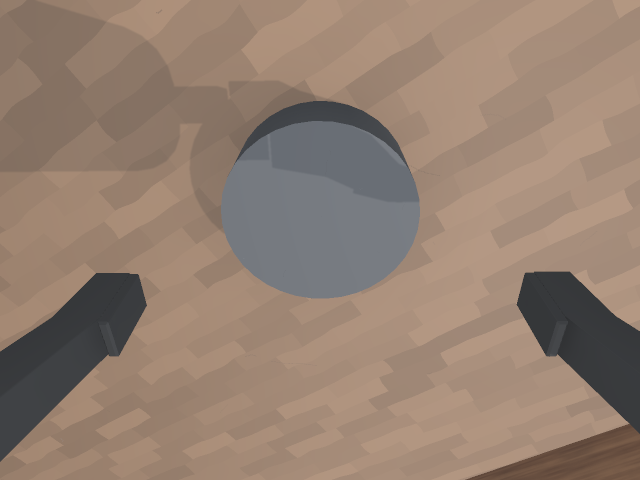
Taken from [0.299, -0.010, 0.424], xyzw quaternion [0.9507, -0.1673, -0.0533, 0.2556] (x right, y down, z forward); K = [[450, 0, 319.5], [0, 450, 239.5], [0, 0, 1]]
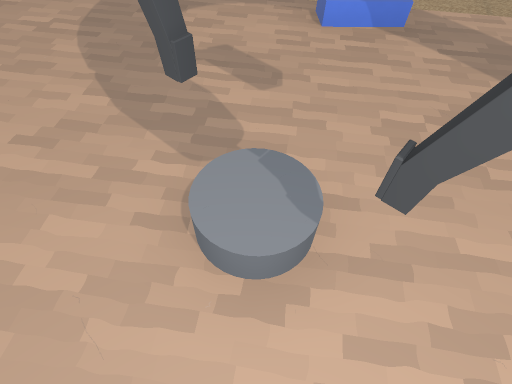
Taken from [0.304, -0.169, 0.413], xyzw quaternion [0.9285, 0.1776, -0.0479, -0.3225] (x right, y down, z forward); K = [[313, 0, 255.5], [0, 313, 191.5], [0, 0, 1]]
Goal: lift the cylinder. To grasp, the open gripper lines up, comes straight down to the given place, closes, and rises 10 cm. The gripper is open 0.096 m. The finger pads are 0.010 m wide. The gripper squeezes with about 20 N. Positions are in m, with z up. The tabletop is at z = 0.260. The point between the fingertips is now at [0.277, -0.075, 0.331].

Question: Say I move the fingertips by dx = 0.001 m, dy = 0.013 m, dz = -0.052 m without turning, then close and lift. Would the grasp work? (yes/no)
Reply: yes

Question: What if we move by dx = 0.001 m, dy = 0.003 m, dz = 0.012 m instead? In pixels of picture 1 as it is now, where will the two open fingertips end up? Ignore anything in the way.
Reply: [123, 310] and [543, 309]

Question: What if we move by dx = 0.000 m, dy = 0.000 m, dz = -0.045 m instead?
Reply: [190, 211] and [471, 209]
